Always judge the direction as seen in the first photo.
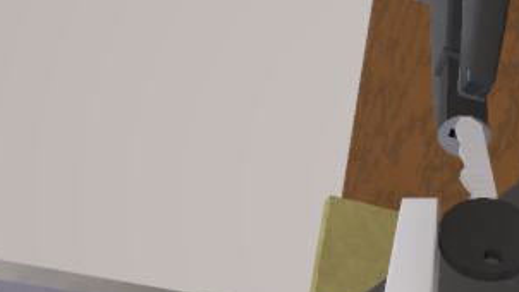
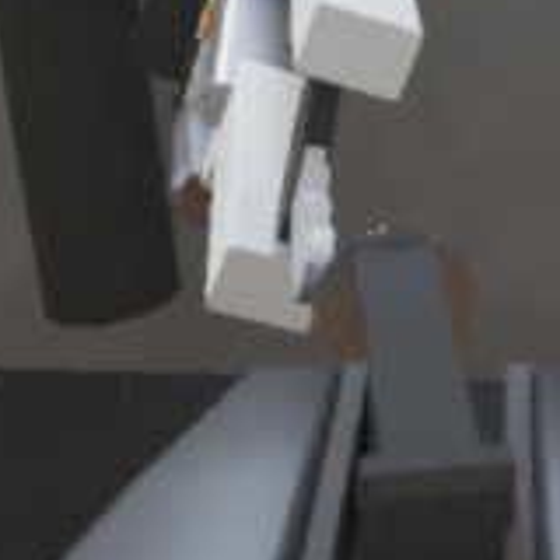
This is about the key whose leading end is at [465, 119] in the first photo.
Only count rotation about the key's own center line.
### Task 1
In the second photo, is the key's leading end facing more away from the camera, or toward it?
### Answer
Toward
